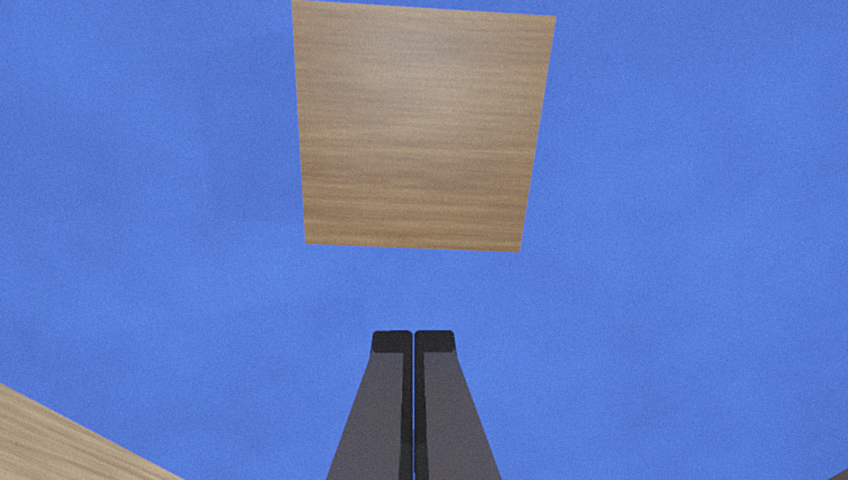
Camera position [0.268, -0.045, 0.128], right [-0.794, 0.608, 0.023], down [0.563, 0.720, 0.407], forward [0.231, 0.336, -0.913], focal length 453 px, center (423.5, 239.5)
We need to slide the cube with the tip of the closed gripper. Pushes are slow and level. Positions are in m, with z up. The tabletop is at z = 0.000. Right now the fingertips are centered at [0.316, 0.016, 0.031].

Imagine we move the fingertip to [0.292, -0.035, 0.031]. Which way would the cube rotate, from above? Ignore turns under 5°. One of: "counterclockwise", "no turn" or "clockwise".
clockwise

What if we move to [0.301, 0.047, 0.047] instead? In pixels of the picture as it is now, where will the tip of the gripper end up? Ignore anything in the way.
[535, 449]

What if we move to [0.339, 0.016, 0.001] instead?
[359, 333]

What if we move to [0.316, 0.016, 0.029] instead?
[413, 352]
